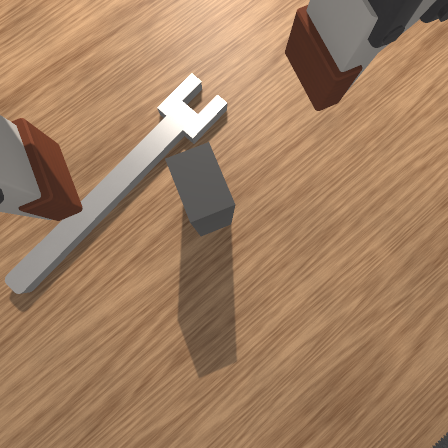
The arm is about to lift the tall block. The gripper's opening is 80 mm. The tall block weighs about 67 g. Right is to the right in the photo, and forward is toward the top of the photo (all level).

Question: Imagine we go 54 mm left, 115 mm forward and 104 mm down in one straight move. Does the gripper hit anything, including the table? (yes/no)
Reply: no
